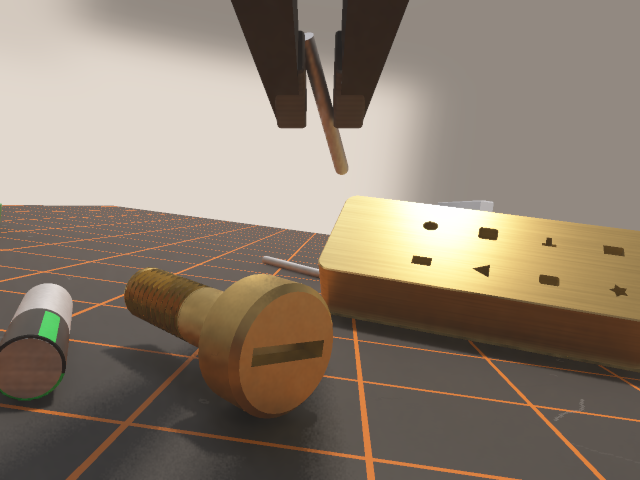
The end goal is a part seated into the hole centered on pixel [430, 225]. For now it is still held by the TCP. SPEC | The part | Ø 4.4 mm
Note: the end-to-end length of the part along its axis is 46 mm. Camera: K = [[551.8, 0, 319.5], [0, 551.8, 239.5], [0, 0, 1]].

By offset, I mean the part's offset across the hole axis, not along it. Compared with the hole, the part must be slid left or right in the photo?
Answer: Right

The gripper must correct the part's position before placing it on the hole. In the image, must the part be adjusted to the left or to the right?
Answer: To the right

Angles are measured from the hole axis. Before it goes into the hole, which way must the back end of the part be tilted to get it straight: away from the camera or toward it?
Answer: The back end must be tilted 6° away from the camera.

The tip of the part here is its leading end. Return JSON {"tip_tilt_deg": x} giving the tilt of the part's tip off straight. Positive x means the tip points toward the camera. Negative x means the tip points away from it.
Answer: {"tip_tilt_deg": -6}

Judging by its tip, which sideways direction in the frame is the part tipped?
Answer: Right

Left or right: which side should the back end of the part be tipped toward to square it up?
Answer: Right
